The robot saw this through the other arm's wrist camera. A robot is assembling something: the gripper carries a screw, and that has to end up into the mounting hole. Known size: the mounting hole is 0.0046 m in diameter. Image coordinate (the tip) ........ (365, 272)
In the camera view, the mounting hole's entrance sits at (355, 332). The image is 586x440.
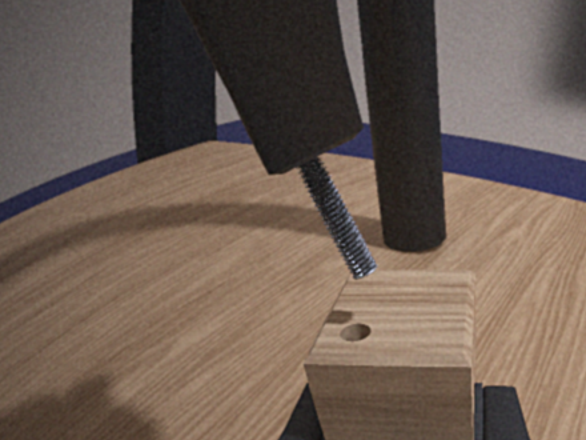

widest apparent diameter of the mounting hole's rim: 32 px
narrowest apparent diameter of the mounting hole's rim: 17 px
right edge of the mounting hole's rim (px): (371, 329)
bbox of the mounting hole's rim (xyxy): [339, 323, 371, 341]
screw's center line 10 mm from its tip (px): (332, 210)
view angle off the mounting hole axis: 57.3°
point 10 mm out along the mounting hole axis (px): (345, 269)
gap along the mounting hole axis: 8.1 mm
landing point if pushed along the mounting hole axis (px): (372, 321)
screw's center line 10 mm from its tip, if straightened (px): (358, 204)
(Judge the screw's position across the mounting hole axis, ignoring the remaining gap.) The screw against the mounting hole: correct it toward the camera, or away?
toward the camera
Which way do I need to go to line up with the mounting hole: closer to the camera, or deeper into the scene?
Closer to the camera.
